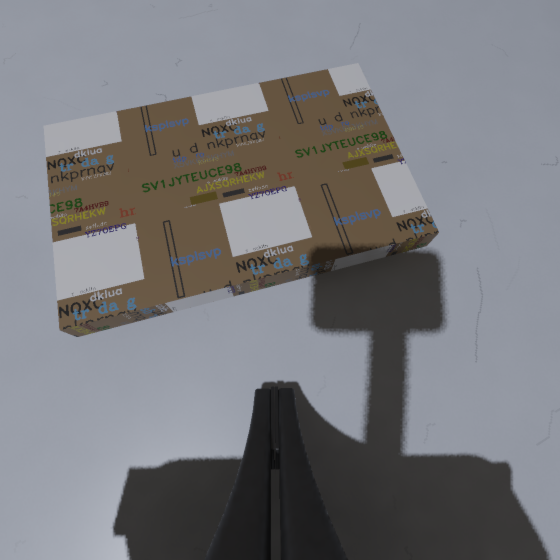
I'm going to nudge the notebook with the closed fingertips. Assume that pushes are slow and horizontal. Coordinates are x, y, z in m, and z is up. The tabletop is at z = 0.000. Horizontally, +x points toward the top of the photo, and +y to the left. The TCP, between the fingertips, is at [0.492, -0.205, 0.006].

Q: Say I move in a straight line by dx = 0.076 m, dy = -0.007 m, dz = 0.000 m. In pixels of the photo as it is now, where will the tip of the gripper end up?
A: [291, 216]

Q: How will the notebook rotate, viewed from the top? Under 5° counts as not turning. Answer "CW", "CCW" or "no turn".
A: CCW

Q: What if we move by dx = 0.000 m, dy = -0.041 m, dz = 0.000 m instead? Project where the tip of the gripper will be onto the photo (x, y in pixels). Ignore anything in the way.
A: [385, 395]
